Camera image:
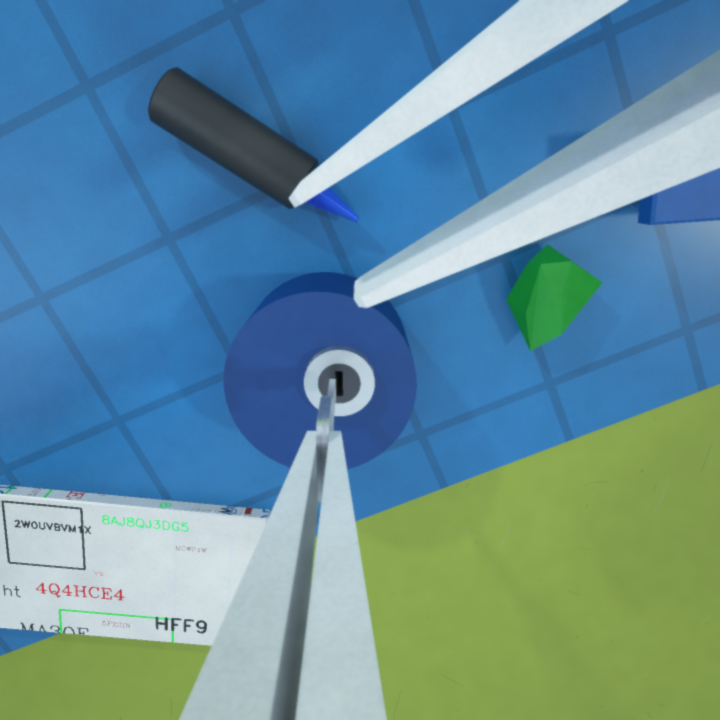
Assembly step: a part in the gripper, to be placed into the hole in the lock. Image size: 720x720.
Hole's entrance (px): (339, 383)
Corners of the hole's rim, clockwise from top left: (335, 371), (342, 370), (343, 396), (335, 396)
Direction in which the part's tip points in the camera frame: [0.00, -0.31, 0.95]
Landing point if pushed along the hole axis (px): (334, 381)
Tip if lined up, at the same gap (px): (338, 390)
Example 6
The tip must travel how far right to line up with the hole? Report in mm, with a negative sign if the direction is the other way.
1.8
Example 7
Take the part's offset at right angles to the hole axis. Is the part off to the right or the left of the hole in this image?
The left
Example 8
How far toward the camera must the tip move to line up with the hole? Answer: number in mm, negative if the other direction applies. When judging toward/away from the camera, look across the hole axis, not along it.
-0.5
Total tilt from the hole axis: 0 degrees
